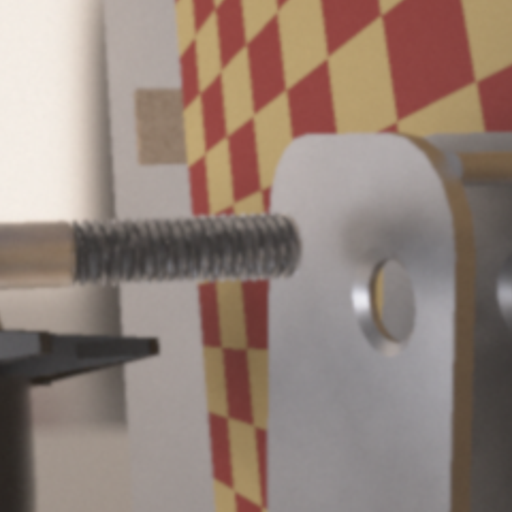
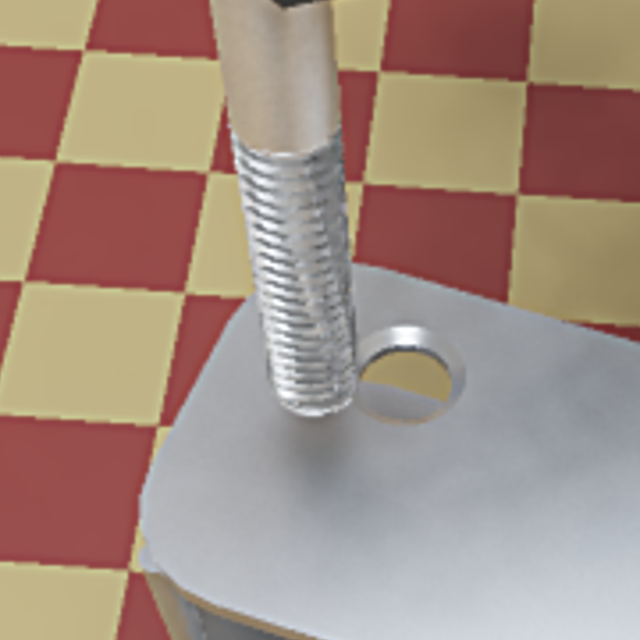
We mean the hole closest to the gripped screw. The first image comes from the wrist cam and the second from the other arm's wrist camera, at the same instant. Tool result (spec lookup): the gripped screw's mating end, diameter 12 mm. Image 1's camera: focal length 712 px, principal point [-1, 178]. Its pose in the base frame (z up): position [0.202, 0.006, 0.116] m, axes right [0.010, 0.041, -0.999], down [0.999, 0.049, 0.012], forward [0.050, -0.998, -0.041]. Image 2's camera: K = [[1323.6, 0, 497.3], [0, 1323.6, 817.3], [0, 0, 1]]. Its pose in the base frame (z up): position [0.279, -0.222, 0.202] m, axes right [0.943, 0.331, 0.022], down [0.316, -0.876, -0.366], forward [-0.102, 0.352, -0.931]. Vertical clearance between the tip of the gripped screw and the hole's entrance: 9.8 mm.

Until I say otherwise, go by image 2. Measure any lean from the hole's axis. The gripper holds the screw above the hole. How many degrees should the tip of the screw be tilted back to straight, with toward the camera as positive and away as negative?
-2°

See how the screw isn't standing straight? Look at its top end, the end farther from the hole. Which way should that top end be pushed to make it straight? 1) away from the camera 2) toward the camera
2

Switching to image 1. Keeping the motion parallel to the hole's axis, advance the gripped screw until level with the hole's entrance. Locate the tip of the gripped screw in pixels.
[341, 244]

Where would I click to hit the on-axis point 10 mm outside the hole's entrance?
[321, 301]

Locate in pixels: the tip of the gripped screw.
[287, 245]

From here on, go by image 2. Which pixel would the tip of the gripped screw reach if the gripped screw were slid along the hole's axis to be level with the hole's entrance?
[322, 430]

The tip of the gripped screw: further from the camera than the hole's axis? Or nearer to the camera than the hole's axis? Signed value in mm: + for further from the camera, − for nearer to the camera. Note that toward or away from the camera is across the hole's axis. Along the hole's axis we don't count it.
-8

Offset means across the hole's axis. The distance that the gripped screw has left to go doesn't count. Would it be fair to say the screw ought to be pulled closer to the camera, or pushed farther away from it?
pushed

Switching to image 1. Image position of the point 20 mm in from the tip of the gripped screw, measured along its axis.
[178, 249]

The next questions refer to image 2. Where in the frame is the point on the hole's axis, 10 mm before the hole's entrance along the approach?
[401, 325]

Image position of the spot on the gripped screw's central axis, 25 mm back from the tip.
[297, 230]

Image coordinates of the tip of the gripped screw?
[315, 382]

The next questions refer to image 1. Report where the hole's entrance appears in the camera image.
[382, 300]

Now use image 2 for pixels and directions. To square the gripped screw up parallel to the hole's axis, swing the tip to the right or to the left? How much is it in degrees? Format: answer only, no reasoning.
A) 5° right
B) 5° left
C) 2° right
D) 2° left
C

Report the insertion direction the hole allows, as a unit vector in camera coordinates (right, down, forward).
[-0.02, 0.37, 0.93]

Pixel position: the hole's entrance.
[404, 375]
